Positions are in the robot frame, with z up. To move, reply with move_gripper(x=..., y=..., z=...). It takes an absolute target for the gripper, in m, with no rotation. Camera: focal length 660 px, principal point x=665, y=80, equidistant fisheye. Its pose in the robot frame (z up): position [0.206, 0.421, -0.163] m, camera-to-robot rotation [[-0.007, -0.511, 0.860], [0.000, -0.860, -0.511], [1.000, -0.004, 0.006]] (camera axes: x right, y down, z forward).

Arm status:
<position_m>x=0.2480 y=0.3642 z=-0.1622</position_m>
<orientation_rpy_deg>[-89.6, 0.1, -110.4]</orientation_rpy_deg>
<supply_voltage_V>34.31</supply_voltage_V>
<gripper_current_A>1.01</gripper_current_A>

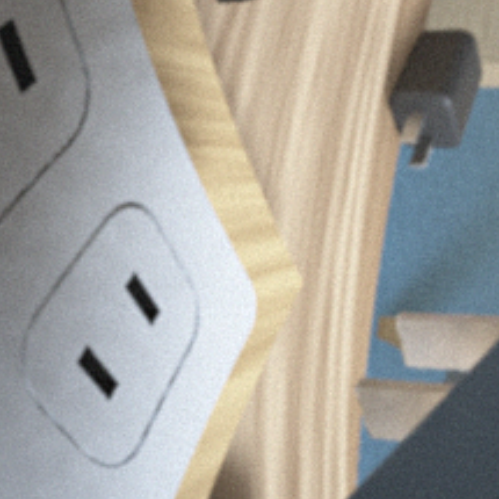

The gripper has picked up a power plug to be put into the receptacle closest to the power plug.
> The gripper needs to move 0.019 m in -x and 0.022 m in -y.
move_gripper(x=0.2290, y=0.3422, z=-0.1622)

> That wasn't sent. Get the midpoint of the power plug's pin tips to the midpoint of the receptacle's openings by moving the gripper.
move_gripper(x=0.2465, y=0.3631, z=-0.2007)
